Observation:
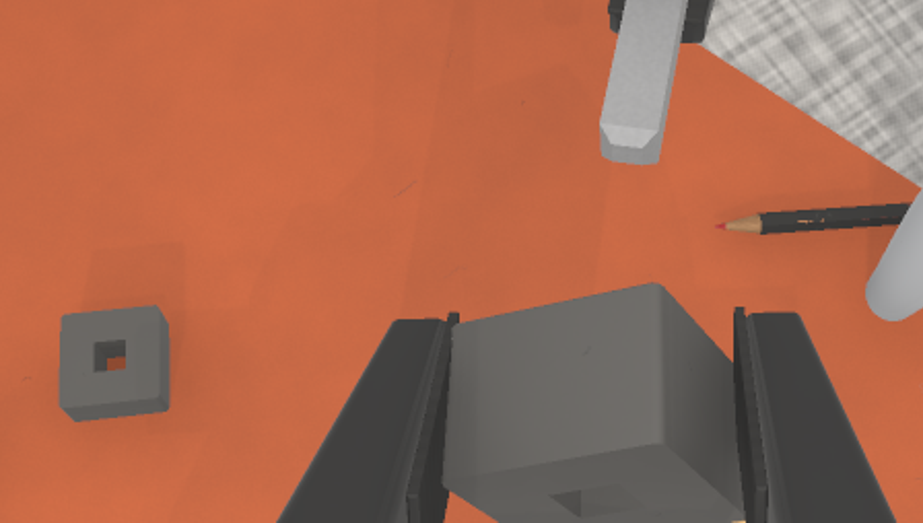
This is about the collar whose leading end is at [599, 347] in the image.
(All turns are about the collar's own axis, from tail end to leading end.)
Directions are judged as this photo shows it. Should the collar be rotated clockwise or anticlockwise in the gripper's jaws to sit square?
Clockwise

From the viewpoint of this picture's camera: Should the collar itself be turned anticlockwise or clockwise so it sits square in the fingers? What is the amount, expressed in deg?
Clockwise, 23 degrees

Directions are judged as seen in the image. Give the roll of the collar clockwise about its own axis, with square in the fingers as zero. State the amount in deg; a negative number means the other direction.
-23

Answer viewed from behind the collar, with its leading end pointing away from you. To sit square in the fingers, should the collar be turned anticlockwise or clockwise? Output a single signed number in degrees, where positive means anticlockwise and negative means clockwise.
-23
